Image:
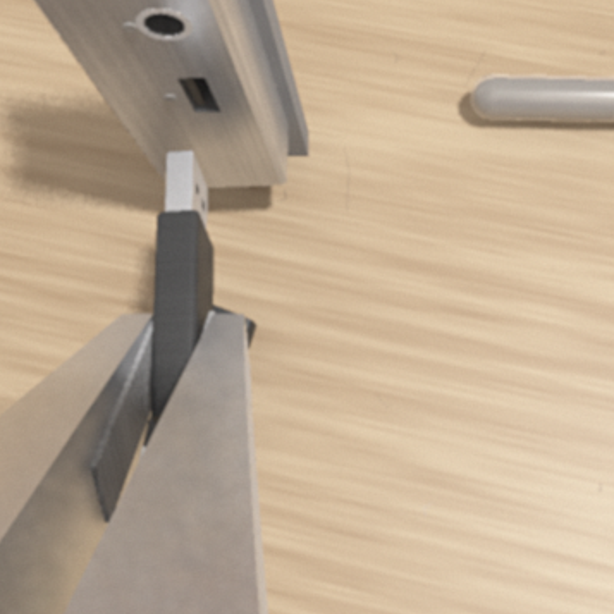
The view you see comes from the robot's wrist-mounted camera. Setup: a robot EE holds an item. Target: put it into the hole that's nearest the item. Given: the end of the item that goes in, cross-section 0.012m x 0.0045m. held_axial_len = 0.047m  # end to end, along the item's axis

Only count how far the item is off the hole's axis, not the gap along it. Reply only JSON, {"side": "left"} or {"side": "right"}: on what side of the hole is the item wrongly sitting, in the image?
{"side": "left"}

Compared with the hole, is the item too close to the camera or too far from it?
Too far

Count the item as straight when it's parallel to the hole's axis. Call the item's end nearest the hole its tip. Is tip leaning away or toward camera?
away

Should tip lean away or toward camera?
toward

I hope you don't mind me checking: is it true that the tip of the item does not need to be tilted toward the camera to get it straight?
No
